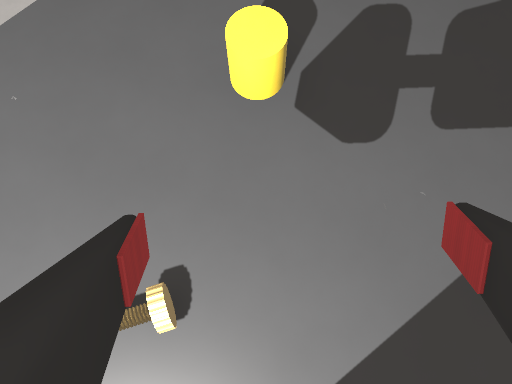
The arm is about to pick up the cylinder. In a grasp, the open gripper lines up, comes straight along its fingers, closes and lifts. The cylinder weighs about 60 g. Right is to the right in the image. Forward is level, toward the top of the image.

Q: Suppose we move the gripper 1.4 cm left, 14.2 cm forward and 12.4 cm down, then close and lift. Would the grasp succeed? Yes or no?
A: Yes

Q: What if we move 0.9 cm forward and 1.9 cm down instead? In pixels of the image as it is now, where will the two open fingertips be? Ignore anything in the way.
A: [159, 221] and [422, 211]

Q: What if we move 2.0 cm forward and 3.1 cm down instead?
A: [167, 203] and [410, 194]

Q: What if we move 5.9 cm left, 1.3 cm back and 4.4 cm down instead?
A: [30, 287] and [269, 279]

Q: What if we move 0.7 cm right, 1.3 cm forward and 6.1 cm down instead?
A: [193, 235] and [407, 227]

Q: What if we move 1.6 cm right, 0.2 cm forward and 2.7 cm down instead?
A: [204, 245] and [459, 235]
